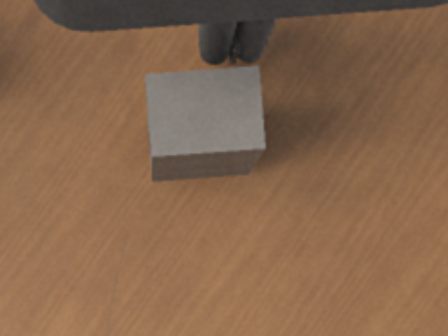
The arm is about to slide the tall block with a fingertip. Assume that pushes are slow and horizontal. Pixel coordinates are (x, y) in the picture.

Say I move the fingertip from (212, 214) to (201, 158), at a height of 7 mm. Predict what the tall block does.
It slides along with almost no turn.
